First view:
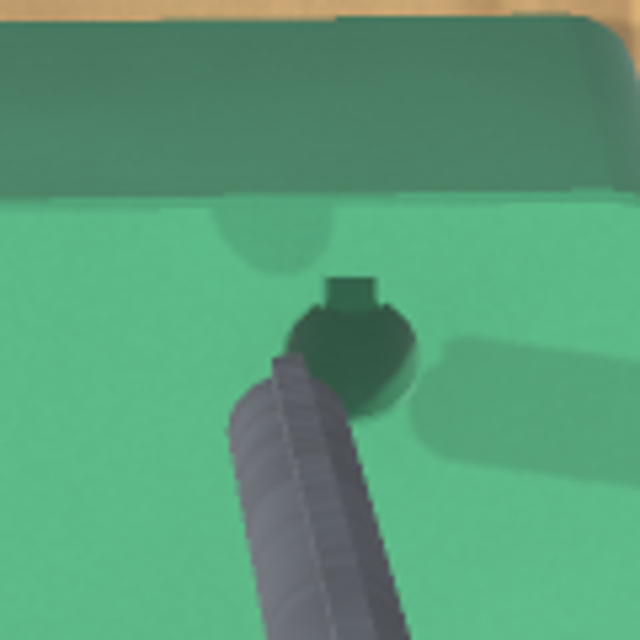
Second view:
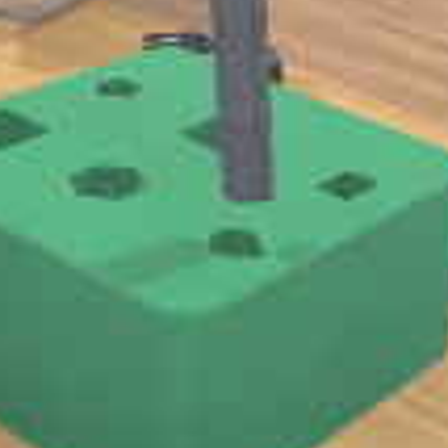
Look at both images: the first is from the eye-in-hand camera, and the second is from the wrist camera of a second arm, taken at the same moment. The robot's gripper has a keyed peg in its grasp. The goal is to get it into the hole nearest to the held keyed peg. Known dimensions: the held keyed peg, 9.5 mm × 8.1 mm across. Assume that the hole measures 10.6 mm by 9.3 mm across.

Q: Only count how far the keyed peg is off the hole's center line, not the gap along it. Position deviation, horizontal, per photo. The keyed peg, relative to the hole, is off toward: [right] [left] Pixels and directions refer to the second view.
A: Right

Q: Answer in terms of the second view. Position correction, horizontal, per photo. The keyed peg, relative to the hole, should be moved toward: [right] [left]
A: Left

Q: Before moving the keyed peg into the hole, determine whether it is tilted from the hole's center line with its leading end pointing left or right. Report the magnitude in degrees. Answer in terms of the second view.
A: right, 5°

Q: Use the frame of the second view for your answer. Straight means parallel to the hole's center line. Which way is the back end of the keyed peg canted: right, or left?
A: It's canted left.

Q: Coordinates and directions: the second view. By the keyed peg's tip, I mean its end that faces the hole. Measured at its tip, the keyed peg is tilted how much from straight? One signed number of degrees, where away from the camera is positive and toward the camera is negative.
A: +5°

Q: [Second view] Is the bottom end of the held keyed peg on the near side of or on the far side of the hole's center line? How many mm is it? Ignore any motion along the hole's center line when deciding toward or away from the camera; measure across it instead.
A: far side, 4.5 mm

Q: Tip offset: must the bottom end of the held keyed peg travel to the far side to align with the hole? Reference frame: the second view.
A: no
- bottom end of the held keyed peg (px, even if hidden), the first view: [287, 425]
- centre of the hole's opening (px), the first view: [352, 358]
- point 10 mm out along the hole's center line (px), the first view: [352, 420]
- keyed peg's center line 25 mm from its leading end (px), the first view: [330, 608]
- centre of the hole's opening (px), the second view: [234, 241]
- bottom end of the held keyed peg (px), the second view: [246, 192]
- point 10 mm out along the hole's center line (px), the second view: [236, 188]
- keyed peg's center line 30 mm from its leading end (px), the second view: [237, 28]
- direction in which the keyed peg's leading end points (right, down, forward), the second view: [0.02, 0.85, 0.53]
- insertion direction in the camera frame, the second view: [-0.07, 0.89, 0.45]
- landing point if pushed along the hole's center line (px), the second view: [244, 229]
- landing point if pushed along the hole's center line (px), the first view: [289, 382]

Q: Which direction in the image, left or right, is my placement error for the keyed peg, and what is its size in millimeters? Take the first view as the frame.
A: Left, 4.4 mm

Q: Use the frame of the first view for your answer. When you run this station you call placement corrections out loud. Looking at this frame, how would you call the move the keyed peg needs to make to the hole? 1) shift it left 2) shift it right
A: 2
